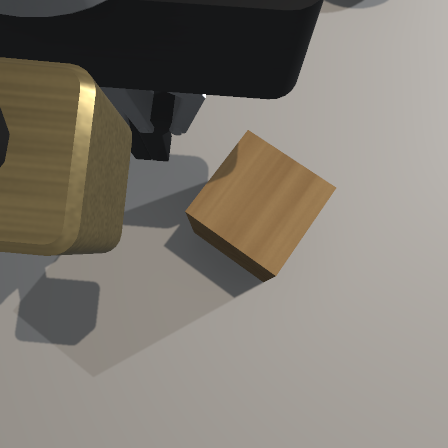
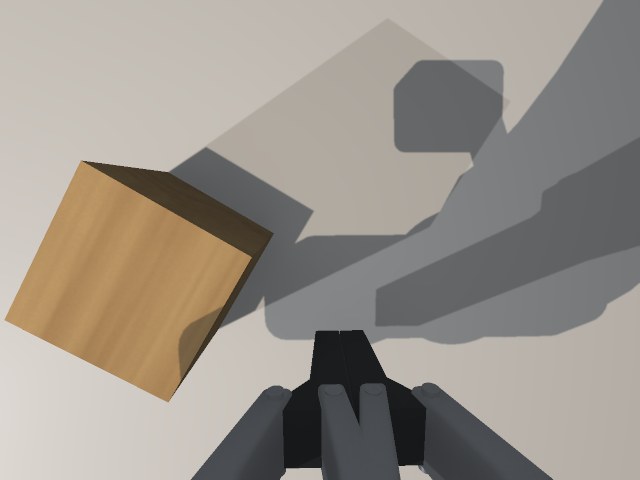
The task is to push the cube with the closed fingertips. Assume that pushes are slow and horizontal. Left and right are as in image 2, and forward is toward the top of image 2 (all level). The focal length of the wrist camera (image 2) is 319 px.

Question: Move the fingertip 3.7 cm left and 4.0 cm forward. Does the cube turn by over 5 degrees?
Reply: Yes.
